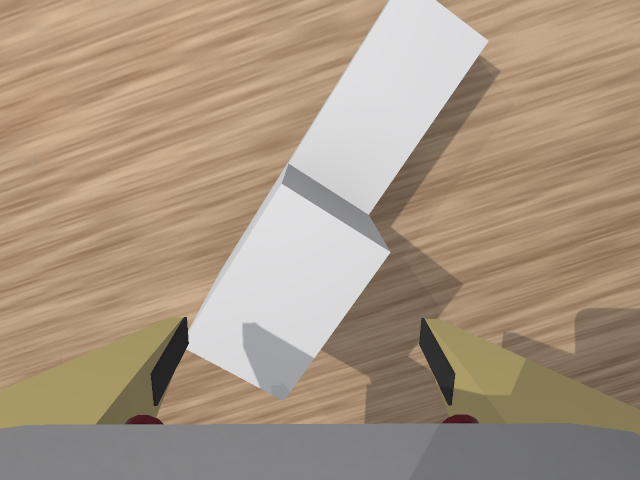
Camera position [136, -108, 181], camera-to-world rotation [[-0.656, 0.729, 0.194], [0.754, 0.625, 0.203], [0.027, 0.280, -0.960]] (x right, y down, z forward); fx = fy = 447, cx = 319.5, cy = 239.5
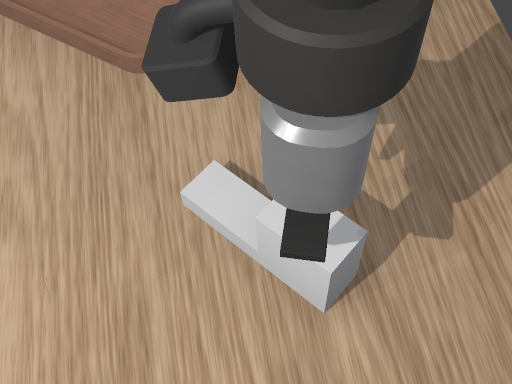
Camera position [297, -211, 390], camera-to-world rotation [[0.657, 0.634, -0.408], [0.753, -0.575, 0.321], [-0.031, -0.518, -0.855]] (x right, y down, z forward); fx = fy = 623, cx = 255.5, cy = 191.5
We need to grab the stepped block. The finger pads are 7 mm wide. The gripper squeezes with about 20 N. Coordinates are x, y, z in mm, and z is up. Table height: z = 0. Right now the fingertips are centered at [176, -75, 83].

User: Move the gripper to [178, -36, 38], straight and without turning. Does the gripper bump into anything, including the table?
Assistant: Yes

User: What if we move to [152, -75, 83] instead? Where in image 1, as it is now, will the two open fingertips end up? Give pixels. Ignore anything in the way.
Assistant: [250, 259] and [491, 261]

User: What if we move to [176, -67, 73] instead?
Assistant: [221, 328] and [430, 328]

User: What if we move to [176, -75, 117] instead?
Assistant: [136, 426] and [467, 425]

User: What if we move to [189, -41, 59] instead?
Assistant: [269, 385] and [446, 384]
